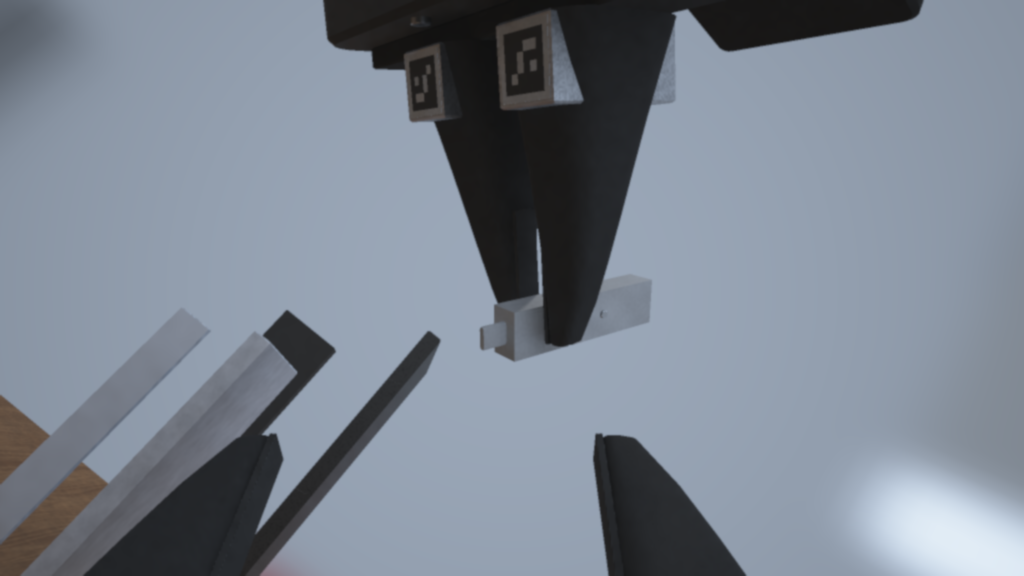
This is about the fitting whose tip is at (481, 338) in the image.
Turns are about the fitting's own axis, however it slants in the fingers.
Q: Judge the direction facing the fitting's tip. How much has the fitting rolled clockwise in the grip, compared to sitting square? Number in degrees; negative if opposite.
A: 5
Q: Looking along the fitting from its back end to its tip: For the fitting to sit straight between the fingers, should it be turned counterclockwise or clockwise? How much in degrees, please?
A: 5° clockwise
